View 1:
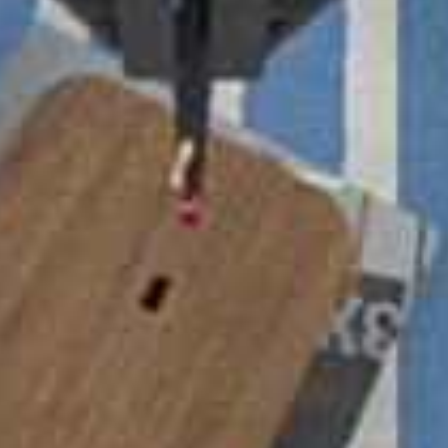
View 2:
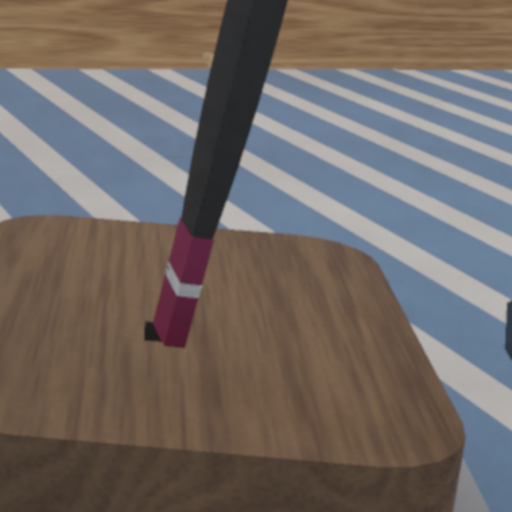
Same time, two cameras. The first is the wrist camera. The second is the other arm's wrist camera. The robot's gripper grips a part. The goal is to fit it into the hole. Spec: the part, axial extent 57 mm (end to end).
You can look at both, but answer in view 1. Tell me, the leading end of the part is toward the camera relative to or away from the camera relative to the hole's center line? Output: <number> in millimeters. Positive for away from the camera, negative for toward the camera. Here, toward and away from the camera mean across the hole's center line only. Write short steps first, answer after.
View 1: lower end at (192, 211), hole at (155, 293)
View 2: lower end at (168, 335), hole at (156, 331)
Let g be the gap along the axis, d the offset away from view 1's camera, and s the offset to the right in view 1
s ≈ 1.2 mm
In view 1 it looks 11.8 mm out along the axis: 0.25 g + 0.97 d - 0.01 s = 11.8
In view 2 it looks -0.3 mm out along the axis: 0.92 g - 0.39 d - 0.08 s = -0.3
Solving: g = 4.5 mm, d = 11.0 mm
So: 11.0
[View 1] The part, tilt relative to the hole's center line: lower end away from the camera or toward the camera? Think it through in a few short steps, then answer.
If it were straight, the part would be seen about 19° from end-on
It's seen about 25° from end-on
Its top leans 25 - 19 = 6° away from the camera, so its lower end points toward the camera
So: Toward
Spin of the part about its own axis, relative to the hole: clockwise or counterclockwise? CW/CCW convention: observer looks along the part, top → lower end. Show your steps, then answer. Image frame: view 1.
Across its lower end, its midline runs from (184, 209) to (200, 212)
Matched to the hole, that would run from (185, 207) to (199, 214)
So it's rolled about 14° counterclockwise
So: Counterclockwise
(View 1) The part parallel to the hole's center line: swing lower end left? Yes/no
Yes
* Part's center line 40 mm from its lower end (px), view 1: (194, 51)
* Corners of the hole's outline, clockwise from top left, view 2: (144, 321), (169, 323), (169, 342), (144, 340)
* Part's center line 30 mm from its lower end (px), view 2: (246, 38)
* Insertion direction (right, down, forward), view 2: [-0.07, 0.96, 0.26]
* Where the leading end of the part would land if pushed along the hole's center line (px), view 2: (164, 377)
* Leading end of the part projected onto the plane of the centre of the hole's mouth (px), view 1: (189, 221)
